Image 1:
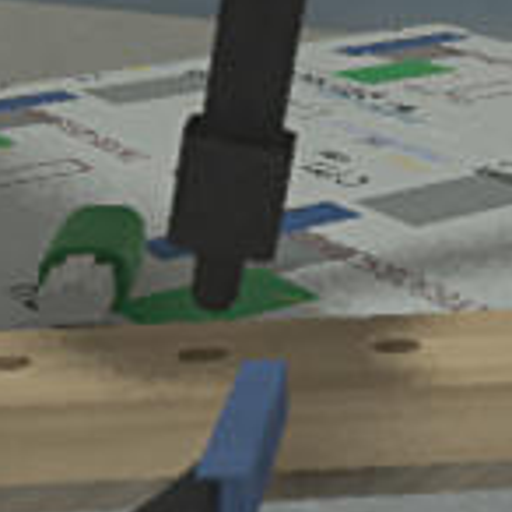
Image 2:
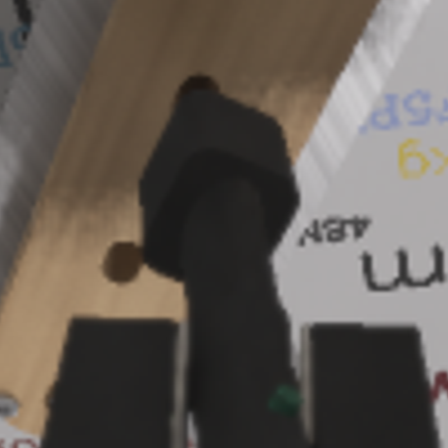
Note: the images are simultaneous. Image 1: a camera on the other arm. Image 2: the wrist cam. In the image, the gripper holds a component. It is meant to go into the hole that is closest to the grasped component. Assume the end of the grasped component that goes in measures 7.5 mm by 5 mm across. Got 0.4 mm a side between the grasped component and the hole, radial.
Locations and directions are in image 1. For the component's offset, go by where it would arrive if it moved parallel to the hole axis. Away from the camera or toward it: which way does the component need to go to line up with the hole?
away

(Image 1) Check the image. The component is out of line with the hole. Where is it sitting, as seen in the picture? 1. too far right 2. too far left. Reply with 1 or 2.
1

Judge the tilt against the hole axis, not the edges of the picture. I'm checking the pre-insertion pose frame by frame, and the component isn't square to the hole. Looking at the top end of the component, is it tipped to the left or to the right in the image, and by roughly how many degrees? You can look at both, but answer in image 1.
To the right, about 11.4°

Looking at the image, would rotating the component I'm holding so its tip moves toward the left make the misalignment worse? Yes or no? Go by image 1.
Yes

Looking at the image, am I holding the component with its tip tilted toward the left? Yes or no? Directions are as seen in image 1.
Yes

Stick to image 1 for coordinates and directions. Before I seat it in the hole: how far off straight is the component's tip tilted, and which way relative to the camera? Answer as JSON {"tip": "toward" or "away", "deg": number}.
{"tip": "away", "deg": 2.2}

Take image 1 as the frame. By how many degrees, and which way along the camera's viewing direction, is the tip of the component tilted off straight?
2.2° away from the camera

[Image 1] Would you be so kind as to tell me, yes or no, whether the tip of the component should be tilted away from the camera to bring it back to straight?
No

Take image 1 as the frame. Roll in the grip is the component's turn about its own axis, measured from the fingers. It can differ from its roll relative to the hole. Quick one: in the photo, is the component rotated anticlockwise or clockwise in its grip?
It's rotated clockwise in its grip.

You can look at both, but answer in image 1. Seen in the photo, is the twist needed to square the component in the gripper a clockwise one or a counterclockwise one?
It's a counterclockwise twist.
